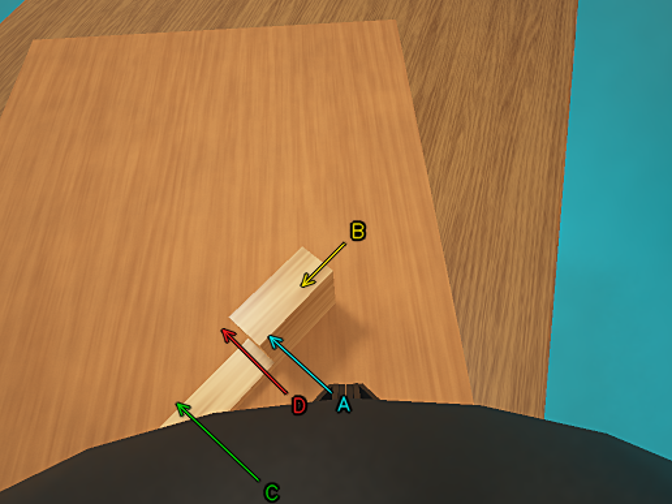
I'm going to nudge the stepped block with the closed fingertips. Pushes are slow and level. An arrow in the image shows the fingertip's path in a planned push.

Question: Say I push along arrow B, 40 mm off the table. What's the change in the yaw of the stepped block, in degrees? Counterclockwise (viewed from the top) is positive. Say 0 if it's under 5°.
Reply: 0
